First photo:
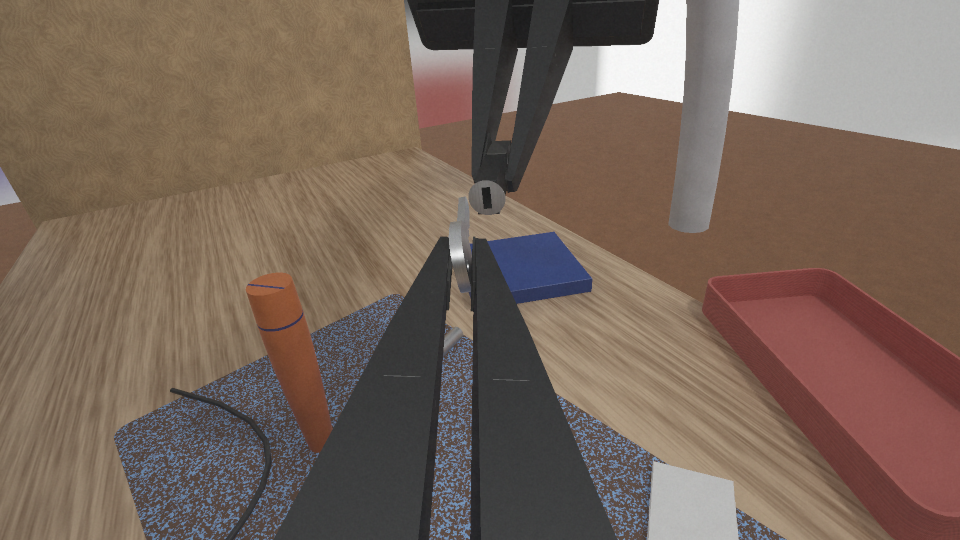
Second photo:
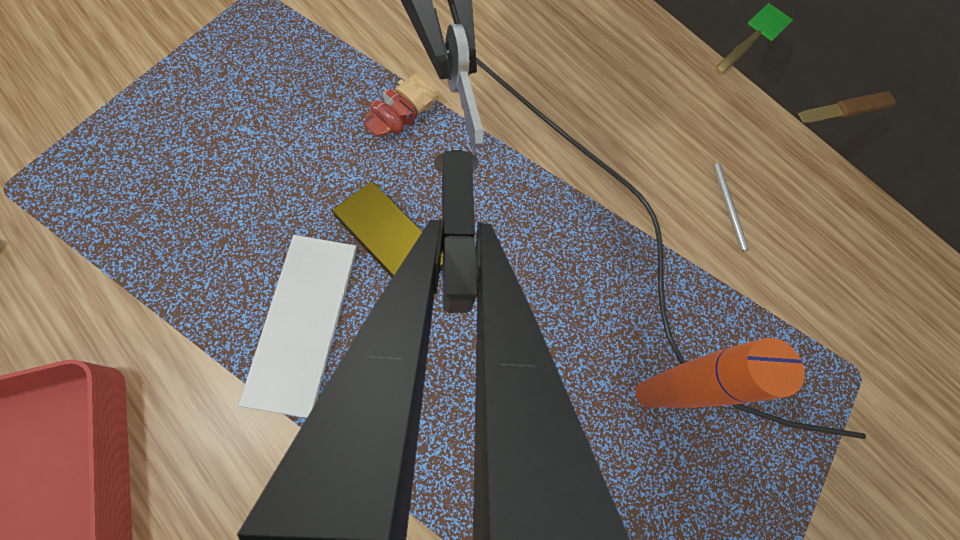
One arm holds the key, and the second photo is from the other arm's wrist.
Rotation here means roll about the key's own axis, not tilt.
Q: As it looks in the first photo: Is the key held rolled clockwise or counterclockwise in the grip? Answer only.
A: Counterclockwise

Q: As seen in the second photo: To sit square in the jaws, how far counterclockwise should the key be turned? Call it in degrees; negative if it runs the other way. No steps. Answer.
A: 14

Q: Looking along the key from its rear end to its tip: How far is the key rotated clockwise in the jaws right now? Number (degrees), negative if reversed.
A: -14

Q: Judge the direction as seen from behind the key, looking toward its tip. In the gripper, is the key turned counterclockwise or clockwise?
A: Counterclockwise
